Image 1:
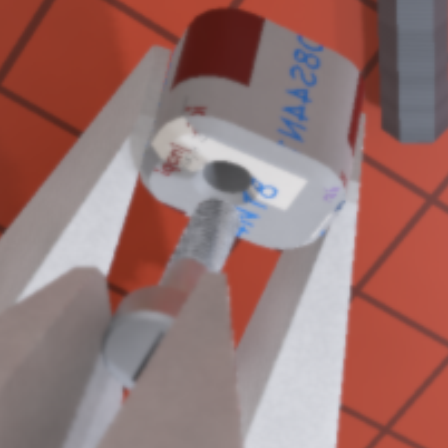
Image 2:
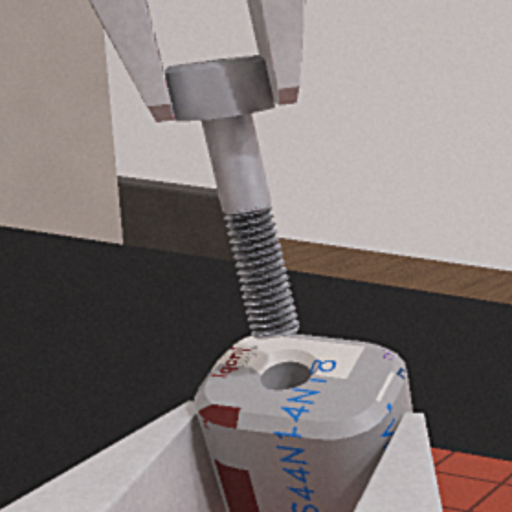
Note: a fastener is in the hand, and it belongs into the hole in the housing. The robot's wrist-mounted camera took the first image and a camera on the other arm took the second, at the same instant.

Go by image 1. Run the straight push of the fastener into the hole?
Not yet. Tilt the fastener's back end 6° to the right and 20° further from the camera, pivoting on its leading end. Then guide it straight in.
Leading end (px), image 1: (217, 217)
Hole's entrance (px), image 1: (225, 183)
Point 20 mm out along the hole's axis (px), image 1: (189, 334)
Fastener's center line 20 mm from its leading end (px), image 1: (171, 318)
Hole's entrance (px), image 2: (284, 369)
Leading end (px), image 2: (275, 332)
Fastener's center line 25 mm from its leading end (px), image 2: (218, 81)
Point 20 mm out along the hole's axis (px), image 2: (245, 202)
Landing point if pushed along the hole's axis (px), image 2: (284, 369)
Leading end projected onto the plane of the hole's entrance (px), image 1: (226, 183)
